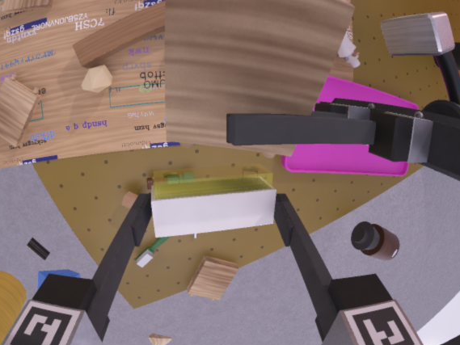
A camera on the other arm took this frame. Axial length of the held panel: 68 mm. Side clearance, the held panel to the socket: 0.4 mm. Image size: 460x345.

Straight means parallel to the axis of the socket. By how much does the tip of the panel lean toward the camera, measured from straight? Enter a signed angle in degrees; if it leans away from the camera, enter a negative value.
-33°

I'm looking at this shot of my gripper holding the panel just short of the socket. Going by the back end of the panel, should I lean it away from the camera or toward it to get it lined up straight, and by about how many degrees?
Away from the camera, 33°

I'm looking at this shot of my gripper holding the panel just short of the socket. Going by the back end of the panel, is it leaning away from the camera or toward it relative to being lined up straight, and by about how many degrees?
Toward the camera, 33°

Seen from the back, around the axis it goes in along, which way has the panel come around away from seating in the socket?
Clockwise

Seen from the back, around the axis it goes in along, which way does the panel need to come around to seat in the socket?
Counterclockwise

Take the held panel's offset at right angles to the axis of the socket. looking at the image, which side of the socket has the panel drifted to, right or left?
right

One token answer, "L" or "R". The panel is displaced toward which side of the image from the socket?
R

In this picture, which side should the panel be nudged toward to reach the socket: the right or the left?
It should be nudged toward the left.

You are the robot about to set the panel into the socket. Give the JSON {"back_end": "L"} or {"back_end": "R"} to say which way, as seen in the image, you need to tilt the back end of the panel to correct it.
{"back_end": "L"}

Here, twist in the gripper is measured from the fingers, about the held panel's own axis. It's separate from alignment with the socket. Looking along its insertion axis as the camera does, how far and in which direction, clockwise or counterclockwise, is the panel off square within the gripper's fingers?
It's 14° clockwise off square in the fingers.
